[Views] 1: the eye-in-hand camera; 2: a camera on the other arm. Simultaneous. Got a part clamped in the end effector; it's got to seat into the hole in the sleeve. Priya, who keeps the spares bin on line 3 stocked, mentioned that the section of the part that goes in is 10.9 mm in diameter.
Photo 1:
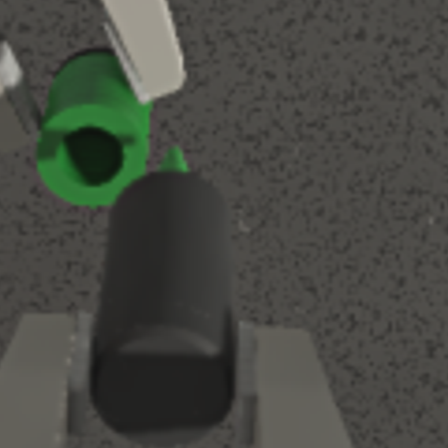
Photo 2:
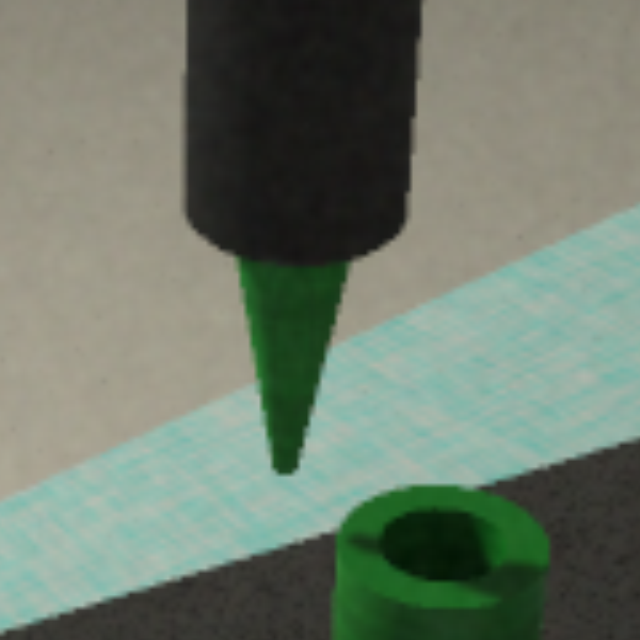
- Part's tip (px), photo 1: (173, 152)
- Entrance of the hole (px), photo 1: (91, 156)
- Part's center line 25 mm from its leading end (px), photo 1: (170, 224)
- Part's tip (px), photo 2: (284, 468)
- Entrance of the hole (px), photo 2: (442, 544)
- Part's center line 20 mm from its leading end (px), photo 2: (293, 266)
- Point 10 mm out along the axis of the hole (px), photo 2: (448, 450)
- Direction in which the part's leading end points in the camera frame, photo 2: [-0.02, 0.85, 0.53]
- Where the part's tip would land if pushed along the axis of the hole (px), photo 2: (284, 519)
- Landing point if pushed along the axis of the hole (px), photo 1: (174, 139)

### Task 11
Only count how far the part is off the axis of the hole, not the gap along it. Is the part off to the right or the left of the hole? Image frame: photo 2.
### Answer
It's off to the left.

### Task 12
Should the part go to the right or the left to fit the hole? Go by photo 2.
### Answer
It should go to the right.

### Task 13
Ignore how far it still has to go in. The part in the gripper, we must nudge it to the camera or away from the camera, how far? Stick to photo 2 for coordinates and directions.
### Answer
To the camera, 3 mm.

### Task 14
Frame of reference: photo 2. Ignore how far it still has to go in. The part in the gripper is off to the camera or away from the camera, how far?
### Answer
Away from the camera, 3 mm.

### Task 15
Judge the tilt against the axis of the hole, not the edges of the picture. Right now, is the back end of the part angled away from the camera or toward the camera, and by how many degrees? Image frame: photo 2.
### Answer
Away from the camera, 2 degrees

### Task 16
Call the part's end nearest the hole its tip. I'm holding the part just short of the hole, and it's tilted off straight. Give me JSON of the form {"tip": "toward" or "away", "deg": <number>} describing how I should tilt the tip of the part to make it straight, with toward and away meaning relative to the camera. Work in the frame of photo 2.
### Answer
{"tip": "away", "deg": 2}

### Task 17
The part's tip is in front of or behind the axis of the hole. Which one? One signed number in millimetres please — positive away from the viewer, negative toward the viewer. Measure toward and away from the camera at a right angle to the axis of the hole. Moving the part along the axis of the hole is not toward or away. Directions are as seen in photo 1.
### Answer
-5

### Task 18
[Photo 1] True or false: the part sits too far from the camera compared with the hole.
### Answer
False
